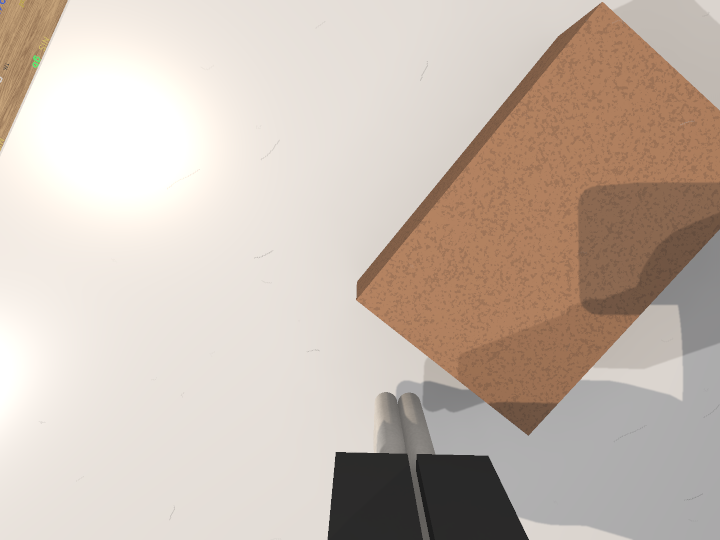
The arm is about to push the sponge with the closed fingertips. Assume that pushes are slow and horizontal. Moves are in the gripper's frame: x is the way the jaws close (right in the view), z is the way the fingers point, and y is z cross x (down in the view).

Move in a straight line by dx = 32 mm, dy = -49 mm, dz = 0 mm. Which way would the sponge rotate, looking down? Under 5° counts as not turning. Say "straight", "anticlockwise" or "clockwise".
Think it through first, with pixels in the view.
The push goes from (396, 422) to (502, 282).
In the view, it goes mostly up.
The center of mass is at (543, 230).
The push's line passes through the center of mass.
Pushing up, through the center of mass, slides it with almost no turn.
Answer: straight

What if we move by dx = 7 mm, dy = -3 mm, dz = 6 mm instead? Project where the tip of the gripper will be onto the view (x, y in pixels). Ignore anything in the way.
(415, 406)
